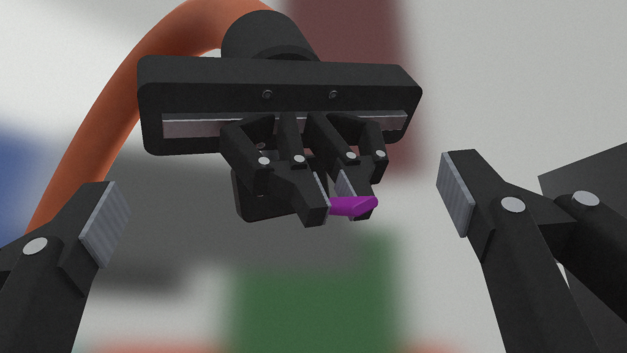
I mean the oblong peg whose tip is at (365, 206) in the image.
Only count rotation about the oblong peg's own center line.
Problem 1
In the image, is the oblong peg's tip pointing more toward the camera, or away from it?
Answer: toward

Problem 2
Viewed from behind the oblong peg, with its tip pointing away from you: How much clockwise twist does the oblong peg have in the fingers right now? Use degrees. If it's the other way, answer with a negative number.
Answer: 19

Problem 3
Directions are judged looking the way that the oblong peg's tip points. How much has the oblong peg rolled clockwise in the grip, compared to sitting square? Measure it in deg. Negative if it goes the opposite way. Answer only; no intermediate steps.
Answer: 19
